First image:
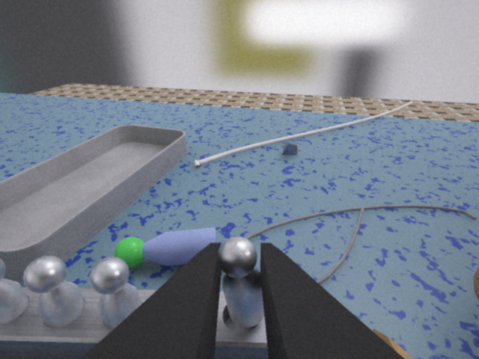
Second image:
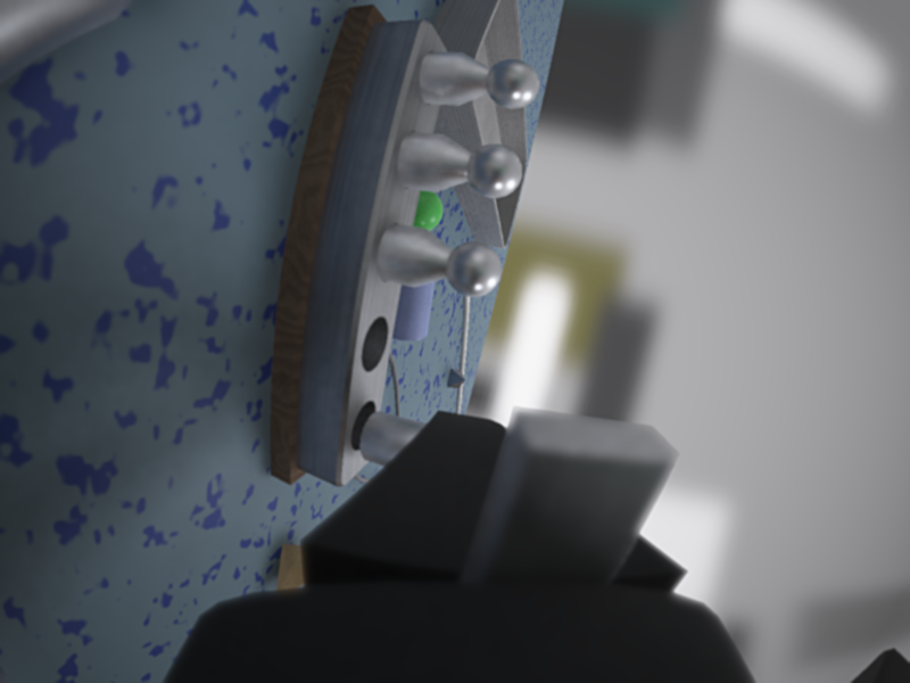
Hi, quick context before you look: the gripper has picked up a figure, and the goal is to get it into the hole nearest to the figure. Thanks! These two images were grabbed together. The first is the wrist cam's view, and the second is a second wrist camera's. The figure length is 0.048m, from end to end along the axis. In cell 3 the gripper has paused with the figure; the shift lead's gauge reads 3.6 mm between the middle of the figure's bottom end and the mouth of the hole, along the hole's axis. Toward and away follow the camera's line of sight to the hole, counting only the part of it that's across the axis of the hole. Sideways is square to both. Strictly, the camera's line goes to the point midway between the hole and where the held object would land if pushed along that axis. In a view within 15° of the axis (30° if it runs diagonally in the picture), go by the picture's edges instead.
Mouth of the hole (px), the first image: (241, 314)
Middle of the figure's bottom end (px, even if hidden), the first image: (247, 309)
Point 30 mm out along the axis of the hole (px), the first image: (241, 272)
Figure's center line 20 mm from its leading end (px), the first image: (242, 284)
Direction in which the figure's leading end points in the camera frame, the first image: [0.12, 0.81, 0.57]
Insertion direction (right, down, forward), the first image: [0.01, 0.87, 0.50]
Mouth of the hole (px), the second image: (364, 425)
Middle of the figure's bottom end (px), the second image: (373, 435)
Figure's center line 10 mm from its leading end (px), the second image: (397, 443)
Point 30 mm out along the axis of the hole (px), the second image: (444, 453)
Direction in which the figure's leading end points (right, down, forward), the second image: [-0.94, -0.15, 0.31]
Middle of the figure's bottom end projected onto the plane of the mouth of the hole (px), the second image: (363, 432)
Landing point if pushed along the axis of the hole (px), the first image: (247, 313)
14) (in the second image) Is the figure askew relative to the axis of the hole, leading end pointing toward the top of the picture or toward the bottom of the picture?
Down
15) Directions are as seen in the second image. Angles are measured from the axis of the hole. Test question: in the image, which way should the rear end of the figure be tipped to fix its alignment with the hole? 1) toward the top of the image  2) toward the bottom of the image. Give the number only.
2
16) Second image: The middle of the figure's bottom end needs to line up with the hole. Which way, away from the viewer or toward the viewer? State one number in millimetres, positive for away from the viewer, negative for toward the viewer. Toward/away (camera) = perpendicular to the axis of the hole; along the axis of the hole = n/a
-2.0
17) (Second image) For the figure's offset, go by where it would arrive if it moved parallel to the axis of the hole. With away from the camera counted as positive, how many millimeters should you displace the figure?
-2.0 mm
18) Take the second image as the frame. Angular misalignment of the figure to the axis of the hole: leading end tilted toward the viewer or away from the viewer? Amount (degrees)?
Away, 7.6 deg
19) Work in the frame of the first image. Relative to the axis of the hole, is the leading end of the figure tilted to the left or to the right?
Right
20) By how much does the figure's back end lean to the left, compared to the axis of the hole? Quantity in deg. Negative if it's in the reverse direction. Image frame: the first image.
+6.4
